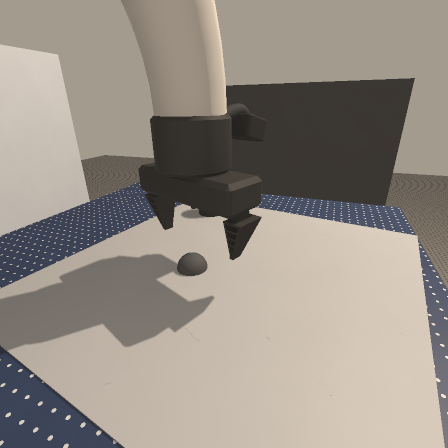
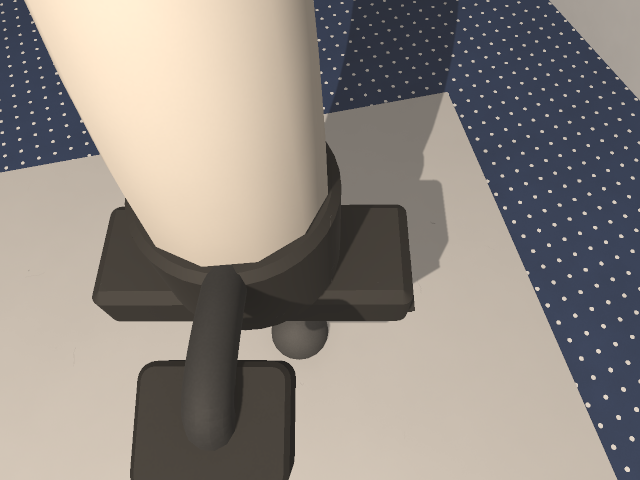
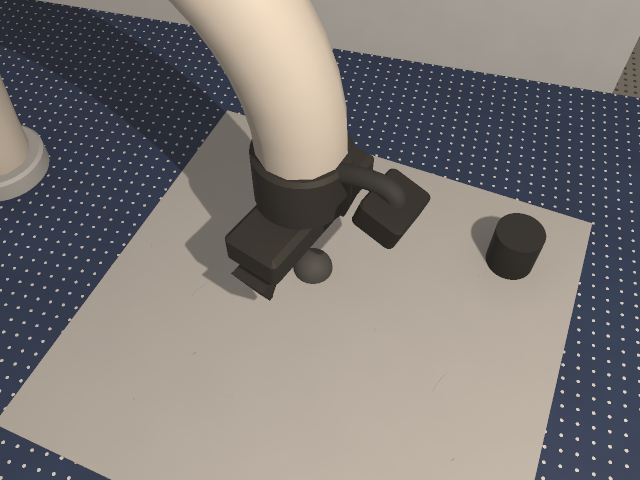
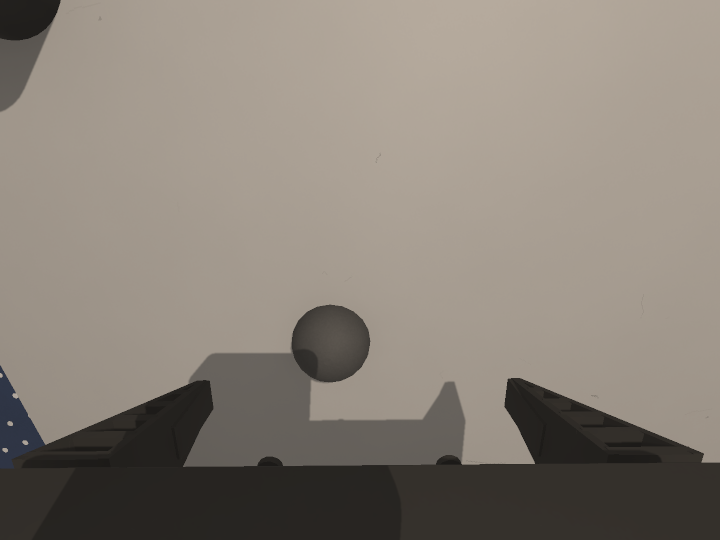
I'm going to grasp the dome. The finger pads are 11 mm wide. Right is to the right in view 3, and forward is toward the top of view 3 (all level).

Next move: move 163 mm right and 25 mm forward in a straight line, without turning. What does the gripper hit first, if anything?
Nothing
